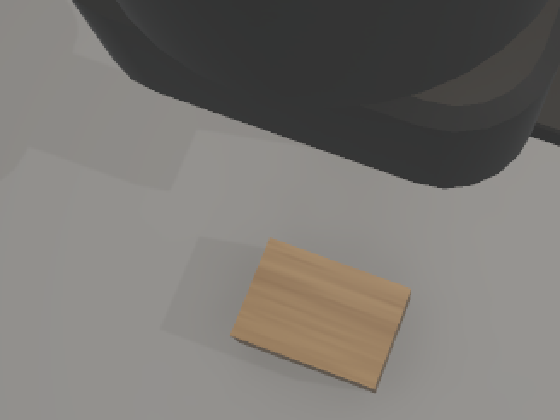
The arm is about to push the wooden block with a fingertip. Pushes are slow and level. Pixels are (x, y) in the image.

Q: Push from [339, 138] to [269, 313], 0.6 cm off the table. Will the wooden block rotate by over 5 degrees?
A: Yes.

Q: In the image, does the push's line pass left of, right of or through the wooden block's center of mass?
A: Left of it

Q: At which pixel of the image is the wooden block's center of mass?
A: [323, 316]

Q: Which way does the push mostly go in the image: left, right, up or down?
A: down
